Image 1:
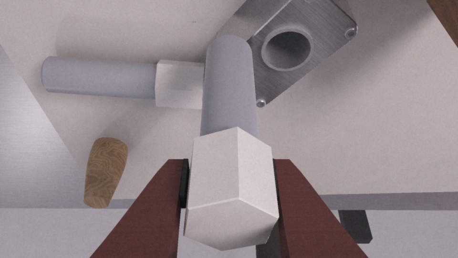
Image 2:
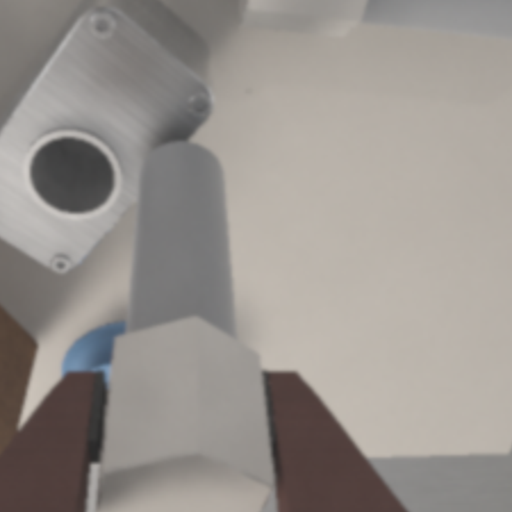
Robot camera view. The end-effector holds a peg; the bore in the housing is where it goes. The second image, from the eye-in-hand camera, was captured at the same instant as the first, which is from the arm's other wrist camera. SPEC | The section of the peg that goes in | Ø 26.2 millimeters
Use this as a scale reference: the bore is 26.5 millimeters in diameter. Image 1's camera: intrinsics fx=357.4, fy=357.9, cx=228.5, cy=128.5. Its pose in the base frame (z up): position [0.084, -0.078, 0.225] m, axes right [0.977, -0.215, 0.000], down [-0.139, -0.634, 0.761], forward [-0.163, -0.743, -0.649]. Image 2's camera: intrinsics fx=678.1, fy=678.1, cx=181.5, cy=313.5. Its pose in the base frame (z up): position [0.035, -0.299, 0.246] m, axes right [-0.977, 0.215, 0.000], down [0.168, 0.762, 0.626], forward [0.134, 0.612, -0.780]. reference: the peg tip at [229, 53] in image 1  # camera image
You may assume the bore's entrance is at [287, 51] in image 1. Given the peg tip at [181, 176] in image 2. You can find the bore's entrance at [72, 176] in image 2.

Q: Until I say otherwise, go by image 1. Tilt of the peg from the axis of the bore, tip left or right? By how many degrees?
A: left, 1 deg
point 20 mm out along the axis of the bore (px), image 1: [291, 73]
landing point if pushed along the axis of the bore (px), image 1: [229, 52]
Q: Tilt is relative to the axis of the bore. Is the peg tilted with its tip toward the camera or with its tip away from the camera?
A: It's tilted 5° with its tip away from the camera.
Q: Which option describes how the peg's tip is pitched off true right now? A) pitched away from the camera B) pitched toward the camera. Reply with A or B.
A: A
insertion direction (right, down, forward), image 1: [0.00, -0.76, 0.65]
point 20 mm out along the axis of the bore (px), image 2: [63, 209]
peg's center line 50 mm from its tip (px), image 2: [181, 284]
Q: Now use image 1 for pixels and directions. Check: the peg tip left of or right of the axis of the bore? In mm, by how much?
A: left, 33.5 mm
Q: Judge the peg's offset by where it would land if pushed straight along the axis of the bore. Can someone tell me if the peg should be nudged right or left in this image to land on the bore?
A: It should be nudged right.
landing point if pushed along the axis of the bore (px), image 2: [181, 174]
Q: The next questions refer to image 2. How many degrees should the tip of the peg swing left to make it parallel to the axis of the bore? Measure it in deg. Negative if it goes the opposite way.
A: -1
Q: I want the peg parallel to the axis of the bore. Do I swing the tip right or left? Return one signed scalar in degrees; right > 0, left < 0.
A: 1
